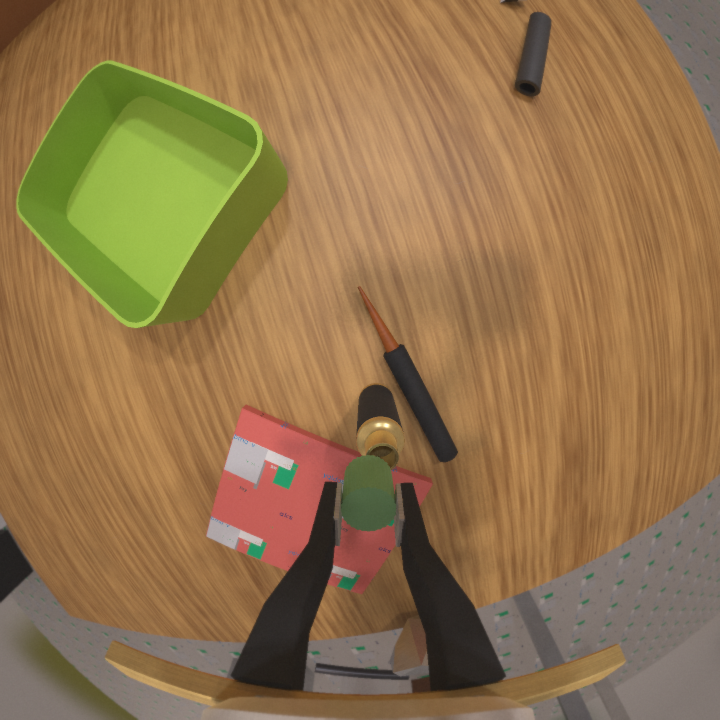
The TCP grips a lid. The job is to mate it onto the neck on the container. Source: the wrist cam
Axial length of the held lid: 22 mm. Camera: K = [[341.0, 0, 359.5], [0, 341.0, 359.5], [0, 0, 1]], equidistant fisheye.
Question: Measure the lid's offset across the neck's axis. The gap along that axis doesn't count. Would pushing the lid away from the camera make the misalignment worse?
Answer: Yes

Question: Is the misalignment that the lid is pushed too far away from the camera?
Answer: Yes

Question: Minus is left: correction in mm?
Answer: 5.6 mm

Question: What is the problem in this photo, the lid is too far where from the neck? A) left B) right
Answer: A
